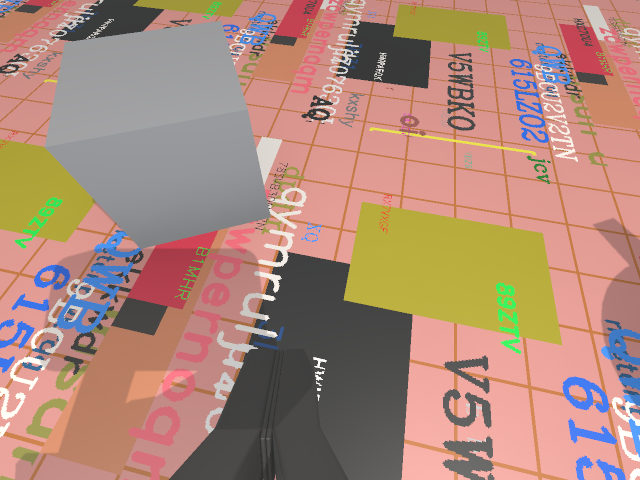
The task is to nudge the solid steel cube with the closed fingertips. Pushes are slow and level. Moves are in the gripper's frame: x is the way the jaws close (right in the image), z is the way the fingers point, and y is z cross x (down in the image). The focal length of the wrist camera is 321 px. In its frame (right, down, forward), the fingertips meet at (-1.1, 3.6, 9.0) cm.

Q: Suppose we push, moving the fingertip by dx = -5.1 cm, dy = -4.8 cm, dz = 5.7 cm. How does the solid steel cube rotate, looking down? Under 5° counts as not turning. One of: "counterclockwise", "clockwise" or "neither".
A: clockwise

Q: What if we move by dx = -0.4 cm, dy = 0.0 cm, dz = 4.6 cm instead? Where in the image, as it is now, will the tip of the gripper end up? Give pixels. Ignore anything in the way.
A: (283, 293)
